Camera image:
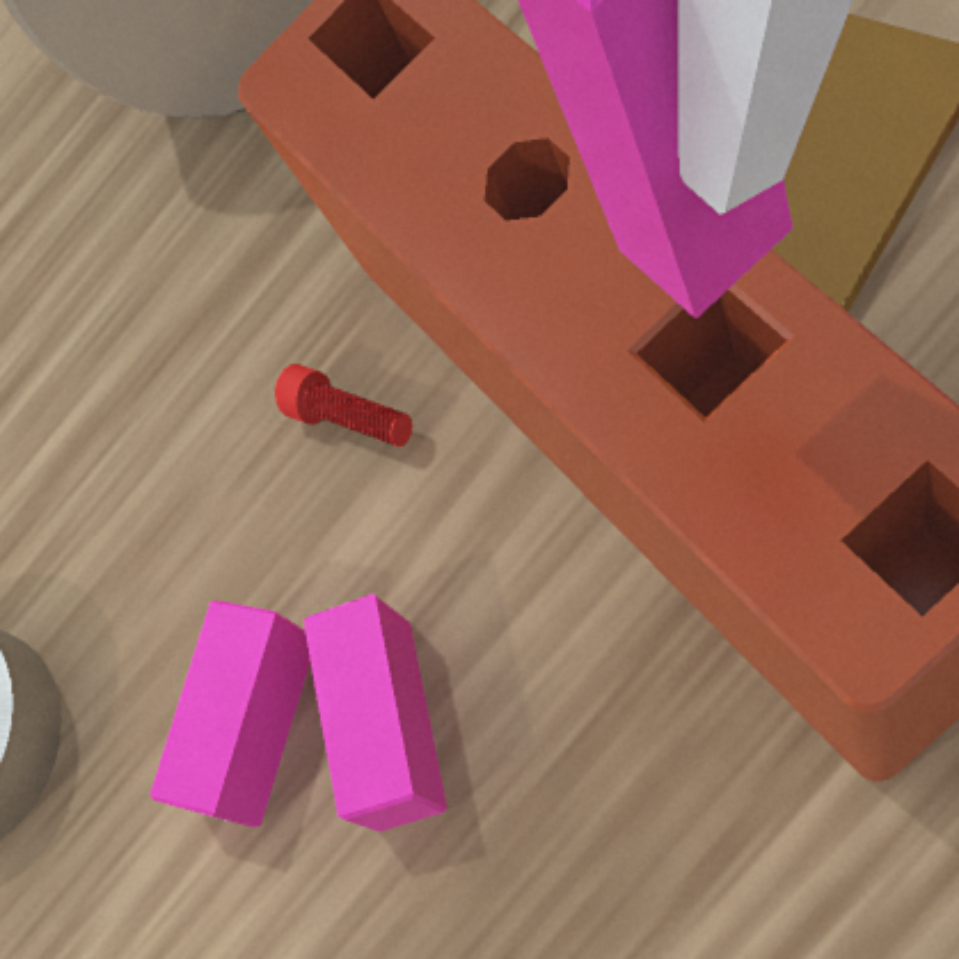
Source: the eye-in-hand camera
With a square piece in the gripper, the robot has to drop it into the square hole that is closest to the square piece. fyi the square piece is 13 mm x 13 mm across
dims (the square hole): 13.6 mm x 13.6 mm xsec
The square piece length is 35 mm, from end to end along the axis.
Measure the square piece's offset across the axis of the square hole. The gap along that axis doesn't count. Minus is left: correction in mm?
-3 mm
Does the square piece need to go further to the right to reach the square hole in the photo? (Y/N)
N
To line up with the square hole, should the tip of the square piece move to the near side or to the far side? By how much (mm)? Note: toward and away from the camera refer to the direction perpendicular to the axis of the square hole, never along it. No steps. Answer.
Far side, 5 mm
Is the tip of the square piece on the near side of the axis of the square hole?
Yes
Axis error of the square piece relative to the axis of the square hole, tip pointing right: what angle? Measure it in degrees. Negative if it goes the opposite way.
1
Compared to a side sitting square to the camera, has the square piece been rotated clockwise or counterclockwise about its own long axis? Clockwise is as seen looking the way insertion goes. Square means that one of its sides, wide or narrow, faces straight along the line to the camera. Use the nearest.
Counterclockwise
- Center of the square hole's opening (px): (709, 343)
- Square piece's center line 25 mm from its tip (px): (639, 24)
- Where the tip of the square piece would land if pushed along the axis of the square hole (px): (737, 368)
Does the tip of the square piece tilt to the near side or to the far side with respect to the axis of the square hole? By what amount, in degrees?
Near side, 3 degrees
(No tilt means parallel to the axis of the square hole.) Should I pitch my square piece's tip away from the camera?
Yes.
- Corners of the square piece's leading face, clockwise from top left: (629, 253), (712, 175), (784, 234), (698, 315)
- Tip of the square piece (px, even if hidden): (705, 244)
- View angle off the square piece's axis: 42 degrees
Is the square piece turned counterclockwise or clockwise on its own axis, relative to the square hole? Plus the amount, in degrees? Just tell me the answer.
Clockwise, 1 degree
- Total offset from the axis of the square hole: 5 mm
